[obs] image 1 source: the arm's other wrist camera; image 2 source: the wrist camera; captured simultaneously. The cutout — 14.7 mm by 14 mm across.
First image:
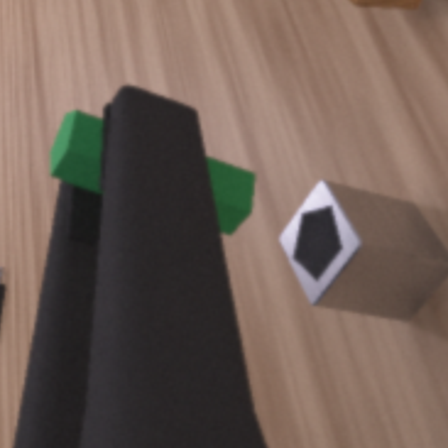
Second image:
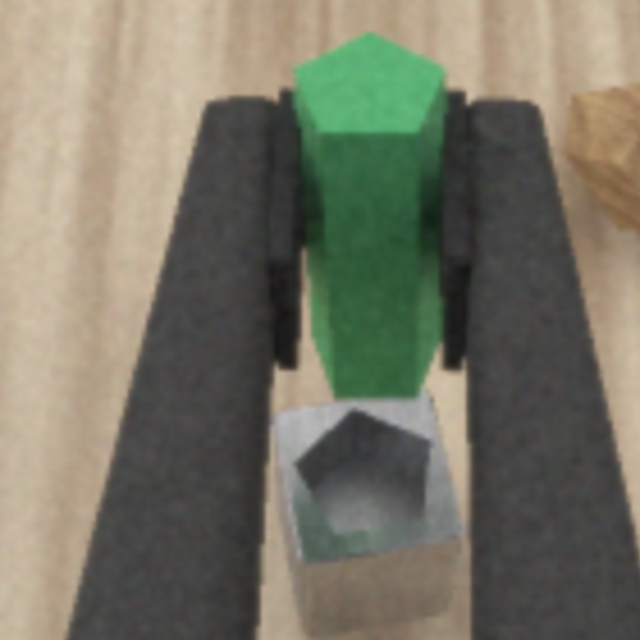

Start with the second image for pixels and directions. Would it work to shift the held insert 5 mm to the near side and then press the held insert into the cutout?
No. Swing the held insert's rear end 3° right and 10° to the near side, pivoting on its tip. Twist it 12° counterclockwise, as seen from its rear end. Then make that move, and slide it straight in.
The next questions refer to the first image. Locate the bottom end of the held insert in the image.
(239,201)
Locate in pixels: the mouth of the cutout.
(316,241)
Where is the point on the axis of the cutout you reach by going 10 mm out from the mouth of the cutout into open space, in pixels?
(274,231)
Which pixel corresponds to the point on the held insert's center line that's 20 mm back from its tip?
(143,168)
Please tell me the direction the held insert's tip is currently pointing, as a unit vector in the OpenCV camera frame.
[0.90, 0.35, 0.25]
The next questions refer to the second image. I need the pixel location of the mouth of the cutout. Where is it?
(366,472)
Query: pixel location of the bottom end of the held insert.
(376,355)
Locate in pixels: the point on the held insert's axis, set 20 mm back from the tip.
(372,217)
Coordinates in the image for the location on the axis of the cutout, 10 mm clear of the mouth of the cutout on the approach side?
(369,432)
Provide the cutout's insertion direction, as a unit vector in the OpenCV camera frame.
[-0.03, 0.66, 0.75]
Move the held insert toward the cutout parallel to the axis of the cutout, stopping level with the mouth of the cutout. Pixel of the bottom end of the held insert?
(372,430)
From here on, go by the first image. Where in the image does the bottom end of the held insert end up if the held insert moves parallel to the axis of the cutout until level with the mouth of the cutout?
(311,217)
